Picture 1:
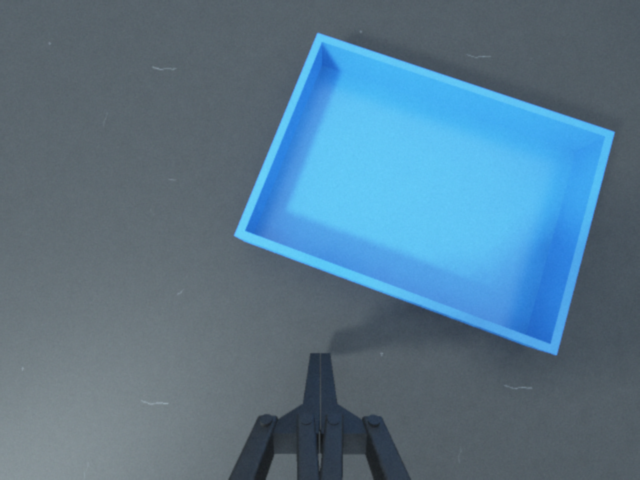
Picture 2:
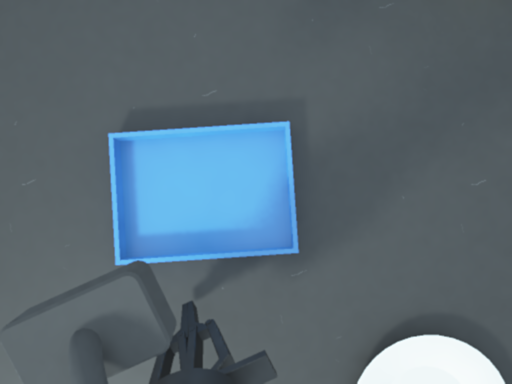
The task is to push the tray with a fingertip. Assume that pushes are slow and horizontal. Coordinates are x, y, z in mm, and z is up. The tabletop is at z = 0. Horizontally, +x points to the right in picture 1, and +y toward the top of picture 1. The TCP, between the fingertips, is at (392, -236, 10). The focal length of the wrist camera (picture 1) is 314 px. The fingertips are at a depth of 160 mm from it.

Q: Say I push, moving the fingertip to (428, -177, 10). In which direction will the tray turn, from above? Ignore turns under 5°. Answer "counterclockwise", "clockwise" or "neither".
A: neither

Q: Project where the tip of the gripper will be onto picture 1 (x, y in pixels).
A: (387, 246)

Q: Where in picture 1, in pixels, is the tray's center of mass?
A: (418, 191)
